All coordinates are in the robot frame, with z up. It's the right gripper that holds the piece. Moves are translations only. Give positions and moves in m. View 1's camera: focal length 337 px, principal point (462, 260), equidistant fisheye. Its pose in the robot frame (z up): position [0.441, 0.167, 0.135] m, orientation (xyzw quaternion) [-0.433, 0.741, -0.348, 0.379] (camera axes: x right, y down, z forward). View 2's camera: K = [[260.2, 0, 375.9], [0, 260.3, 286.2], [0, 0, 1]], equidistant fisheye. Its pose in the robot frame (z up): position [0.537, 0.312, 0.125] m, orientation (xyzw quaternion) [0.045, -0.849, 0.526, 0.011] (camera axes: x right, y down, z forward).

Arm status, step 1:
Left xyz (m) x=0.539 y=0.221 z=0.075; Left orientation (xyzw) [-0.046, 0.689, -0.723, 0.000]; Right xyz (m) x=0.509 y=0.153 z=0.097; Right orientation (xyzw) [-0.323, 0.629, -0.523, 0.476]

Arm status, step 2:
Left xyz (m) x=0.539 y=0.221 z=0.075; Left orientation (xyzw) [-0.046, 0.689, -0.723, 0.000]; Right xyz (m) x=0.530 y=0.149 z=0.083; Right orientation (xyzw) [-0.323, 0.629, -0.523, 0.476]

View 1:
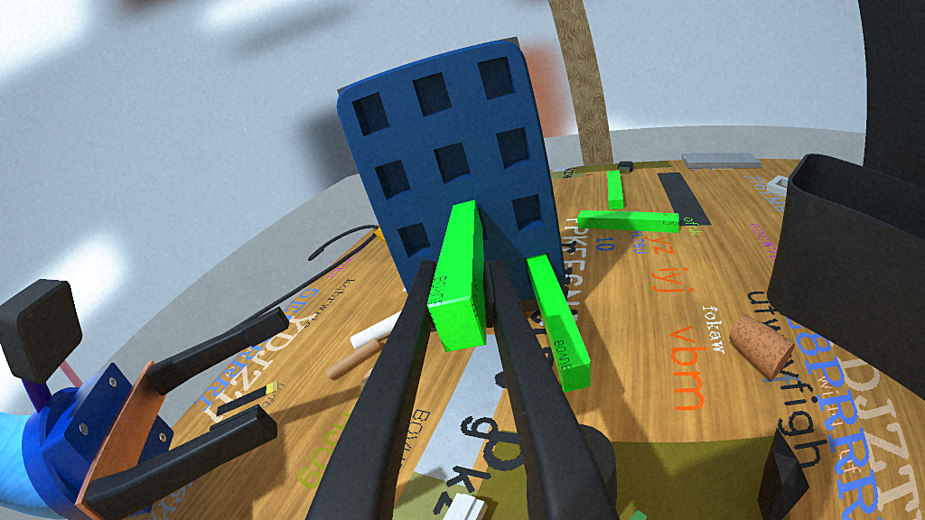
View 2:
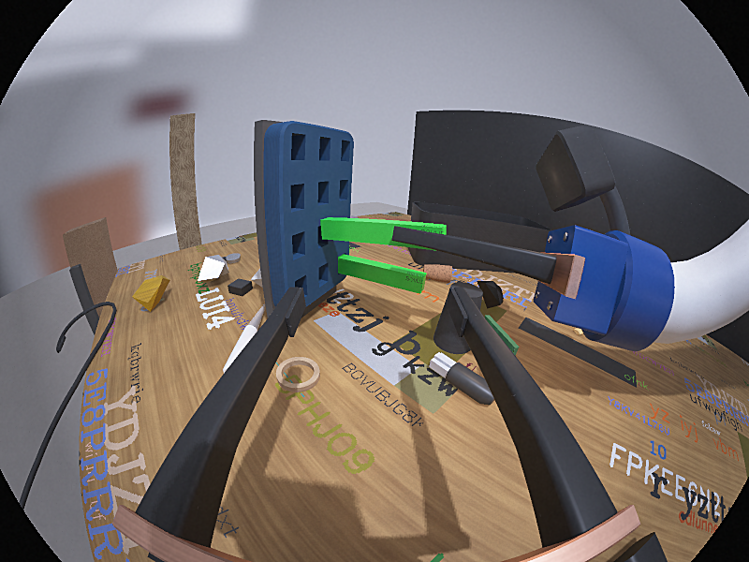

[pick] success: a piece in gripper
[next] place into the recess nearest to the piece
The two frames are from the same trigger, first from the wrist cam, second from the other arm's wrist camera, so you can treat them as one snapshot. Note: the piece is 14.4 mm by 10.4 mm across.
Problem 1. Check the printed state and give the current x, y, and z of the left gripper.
x=0.539 y=0.221 z=0.075
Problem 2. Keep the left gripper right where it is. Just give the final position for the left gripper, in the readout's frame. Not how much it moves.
x=0.539 y=0.221 z=0.075
